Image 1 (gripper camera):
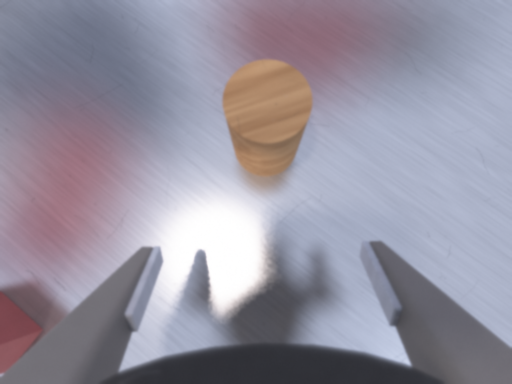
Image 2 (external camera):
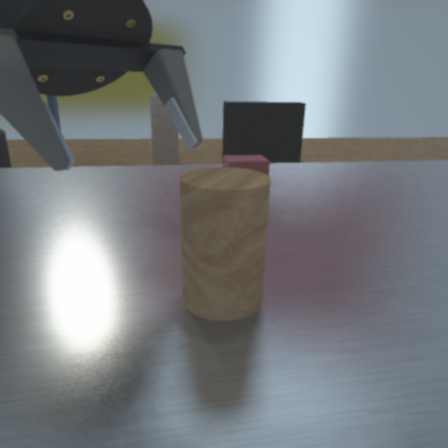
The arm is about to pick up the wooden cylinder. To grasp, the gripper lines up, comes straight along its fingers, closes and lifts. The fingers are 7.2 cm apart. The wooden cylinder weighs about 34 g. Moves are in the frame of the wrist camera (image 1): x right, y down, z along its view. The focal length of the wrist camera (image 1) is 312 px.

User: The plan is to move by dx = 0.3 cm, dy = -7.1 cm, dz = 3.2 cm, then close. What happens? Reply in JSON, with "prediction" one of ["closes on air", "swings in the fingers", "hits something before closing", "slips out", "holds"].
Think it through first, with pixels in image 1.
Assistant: Open fingertips: (190, 87) and (344, 82)
Their height above the table: 3.7 cm
Way in: clear.
The fingers overlap it by 2.6 cm from their tips.
Width at the pads: 3.5 cm
Once gripped, the pads press on it head-on.
Weight: about 34 g
Center of mass: (266, 127)
The pads can hold that.
Answer: {"prediction": "holds"}
